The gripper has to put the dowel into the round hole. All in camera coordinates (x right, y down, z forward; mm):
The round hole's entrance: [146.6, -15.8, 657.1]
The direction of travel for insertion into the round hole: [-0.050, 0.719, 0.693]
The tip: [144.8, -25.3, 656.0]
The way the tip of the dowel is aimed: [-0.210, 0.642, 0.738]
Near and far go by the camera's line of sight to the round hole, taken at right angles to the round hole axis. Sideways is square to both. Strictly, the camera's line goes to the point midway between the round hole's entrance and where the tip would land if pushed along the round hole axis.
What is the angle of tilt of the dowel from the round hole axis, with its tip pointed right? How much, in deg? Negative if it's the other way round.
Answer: -10

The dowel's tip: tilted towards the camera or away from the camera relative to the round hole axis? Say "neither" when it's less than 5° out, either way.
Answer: neither

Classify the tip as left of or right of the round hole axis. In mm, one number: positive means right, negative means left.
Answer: -4

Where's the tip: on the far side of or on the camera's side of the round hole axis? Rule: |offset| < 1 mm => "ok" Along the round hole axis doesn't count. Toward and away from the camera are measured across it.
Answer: far side
